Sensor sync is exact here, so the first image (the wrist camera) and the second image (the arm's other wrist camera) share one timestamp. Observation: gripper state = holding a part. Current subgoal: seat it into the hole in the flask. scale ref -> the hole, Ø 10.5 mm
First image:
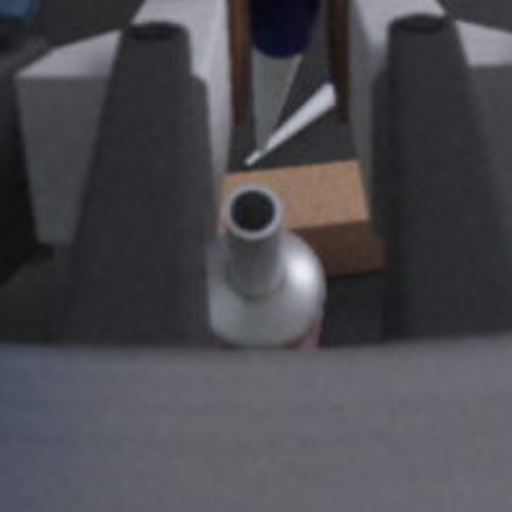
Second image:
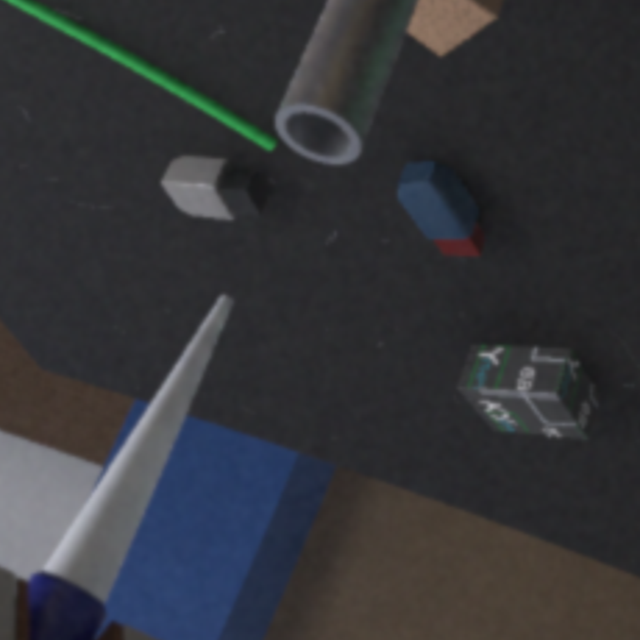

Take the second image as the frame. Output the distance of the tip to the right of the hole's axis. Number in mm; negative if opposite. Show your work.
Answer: Tip at [227, 299], hole at [317, 135]
Gap along the axis ≈ 31.7 mm
Pushed straight in, it lands at [302, 127]
Its miss has a component of 16.8 px to the left
Scale that way ≈ 6.72 px/mm
Offset = 16.8 / 6.72 = 2.5 mm
Answer: -2.5

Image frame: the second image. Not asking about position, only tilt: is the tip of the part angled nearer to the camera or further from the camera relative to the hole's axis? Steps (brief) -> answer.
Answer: If it were straight, the part would be seen about 66° from end-on
It's seen about 63° from end-on
Its rear end leans 66 - 63 = 3° nearer to the camera, so its tip points further from the camera
Answer: further
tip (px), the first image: [261, 149]
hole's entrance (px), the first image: [252, 211]
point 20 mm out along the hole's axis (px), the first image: [250, 176]
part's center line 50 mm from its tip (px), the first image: [281, 16]
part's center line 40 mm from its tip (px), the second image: [92, 552]
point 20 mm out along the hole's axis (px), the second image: [272, 239]
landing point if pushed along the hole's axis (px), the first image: [263, 208]
